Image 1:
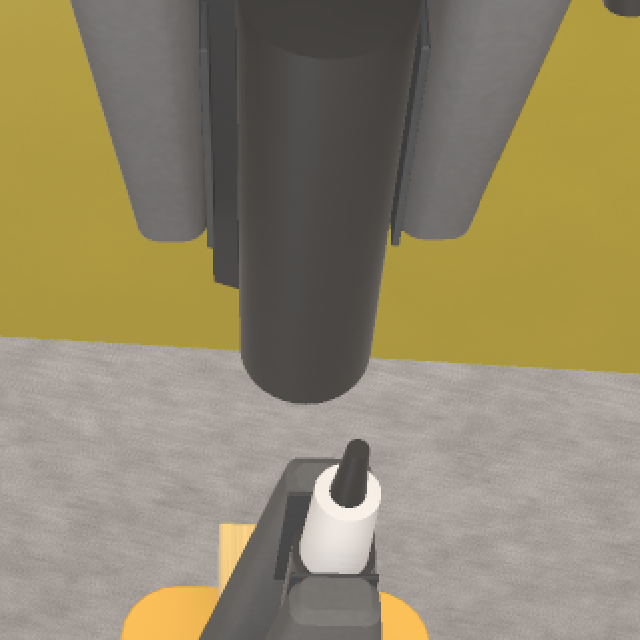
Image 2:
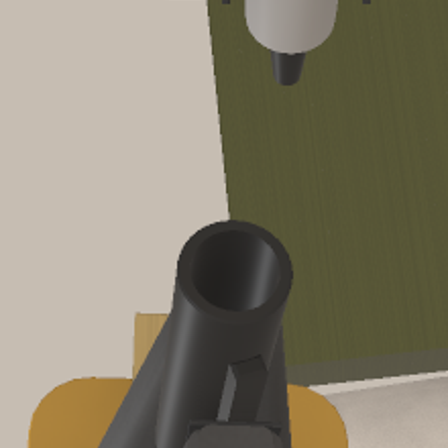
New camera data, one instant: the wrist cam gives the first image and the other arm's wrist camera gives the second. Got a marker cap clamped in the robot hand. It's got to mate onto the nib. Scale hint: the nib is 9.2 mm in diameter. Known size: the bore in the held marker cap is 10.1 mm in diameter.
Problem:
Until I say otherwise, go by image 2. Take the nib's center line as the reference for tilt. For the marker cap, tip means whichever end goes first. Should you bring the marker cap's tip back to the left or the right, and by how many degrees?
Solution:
The left, 5°
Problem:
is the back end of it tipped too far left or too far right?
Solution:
left
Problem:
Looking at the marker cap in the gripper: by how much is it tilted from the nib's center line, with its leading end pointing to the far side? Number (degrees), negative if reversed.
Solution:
4
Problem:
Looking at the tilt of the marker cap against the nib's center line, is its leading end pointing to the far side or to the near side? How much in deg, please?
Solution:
far side, 4 degrees
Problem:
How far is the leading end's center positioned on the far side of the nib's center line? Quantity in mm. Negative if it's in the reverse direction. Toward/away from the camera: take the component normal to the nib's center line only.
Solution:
-9.1
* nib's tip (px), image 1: (358, 448)
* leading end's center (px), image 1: (305, 347)
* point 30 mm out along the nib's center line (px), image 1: (394, 296)
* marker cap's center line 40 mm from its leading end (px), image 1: (322, 91)
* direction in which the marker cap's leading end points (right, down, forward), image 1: [0.03, 0.48, 0.88]
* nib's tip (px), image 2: (286, 73)
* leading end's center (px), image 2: (235, 270)
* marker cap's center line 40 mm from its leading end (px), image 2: (208, 405)
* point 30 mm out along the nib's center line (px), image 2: (279, 206)
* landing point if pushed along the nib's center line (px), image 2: (235, 154)
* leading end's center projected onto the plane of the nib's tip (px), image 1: (283, 484)
